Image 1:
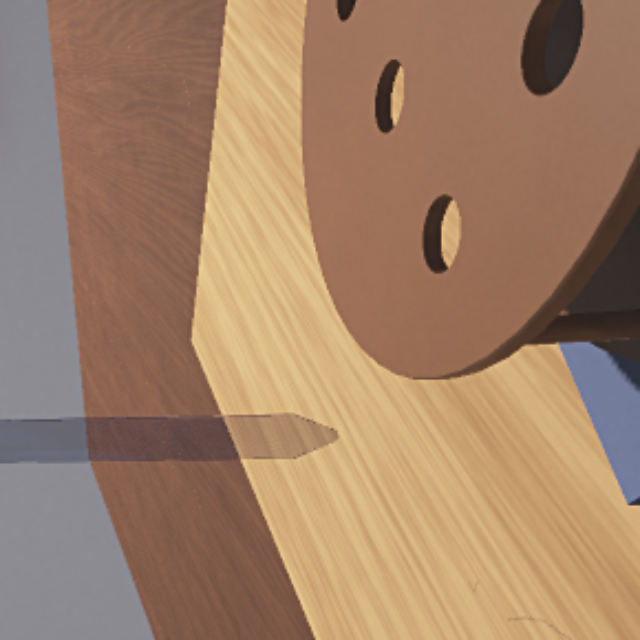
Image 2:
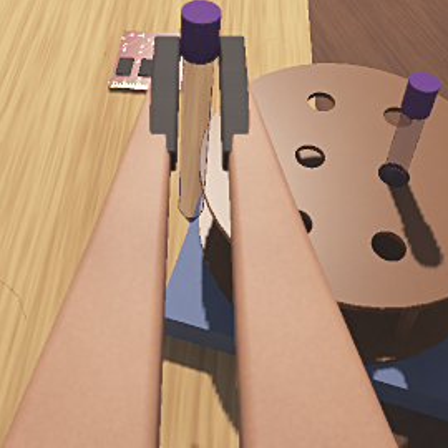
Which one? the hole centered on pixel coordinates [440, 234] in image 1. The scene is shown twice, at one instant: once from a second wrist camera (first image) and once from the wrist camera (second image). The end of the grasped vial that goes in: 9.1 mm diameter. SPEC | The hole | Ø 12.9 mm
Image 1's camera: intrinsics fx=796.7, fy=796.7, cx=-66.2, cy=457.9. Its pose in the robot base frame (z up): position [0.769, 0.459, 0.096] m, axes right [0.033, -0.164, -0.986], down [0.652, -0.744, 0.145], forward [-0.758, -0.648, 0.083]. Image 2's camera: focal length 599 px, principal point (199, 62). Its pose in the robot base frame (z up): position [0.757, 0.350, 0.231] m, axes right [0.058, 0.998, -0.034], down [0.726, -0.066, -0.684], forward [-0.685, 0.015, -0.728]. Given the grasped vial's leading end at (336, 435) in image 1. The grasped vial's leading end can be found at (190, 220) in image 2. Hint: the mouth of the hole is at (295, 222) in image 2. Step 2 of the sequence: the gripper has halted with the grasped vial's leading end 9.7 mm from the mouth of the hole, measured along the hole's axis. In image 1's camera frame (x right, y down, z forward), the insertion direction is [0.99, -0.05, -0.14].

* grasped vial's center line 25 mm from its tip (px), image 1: (207, 437)
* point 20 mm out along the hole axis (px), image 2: (301, 190)
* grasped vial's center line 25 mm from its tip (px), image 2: (192, 177)
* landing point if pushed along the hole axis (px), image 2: (190, 235)
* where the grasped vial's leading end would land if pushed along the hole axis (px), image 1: (387, 432)
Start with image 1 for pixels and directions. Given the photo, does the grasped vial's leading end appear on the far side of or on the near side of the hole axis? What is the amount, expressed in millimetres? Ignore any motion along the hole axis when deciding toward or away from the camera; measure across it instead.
20.9 mm to the far side
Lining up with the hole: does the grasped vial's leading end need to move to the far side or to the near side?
near side
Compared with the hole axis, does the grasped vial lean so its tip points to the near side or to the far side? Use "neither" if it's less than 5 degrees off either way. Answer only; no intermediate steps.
neither
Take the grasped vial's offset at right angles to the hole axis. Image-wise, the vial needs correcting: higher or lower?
Higher
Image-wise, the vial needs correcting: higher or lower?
Higher
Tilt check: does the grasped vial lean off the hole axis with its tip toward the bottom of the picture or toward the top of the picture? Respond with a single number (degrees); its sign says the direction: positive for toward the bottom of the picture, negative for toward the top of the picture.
2
